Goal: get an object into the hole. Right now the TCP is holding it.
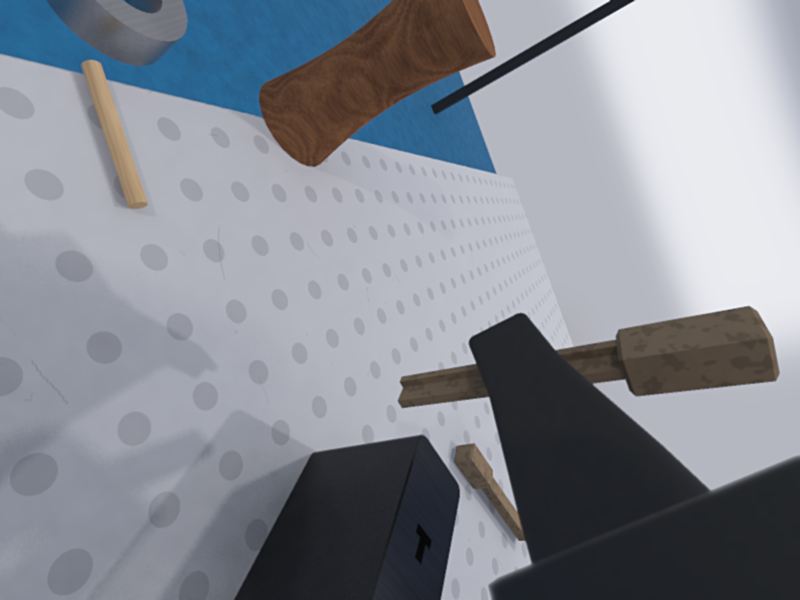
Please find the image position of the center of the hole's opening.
(421, 546)

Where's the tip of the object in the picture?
(403, 395)

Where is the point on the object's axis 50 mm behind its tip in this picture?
(580, 369)

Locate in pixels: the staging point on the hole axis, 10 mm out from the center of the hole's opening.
(454, 545)

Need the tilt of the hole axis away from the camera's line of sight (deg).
59°

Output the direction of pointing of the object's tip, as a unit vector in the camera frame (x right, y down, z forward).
[-0.83, 0.24, 0.51]

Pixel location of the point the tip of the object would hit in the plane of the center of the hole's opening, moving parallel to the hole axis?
(399, 395)

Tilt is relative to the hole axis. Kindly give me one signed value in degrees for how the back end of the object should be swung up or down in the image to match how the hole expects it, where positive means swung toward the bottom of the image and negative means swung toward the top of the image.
-3°

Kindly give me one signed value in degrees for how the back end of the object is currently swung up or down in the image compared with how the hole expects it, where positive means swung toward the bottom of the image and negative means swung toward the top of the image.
+3°

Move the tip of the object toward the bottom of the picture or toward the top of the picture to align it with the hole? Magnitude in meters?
Down, 0.040 m

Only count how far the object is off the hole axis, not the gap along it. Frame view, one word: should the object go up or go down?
down

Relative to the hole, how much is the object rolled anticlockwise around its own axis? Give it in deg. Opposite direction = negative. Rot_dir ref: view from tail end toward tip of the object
0

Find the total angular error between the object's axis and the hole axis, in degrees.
3°
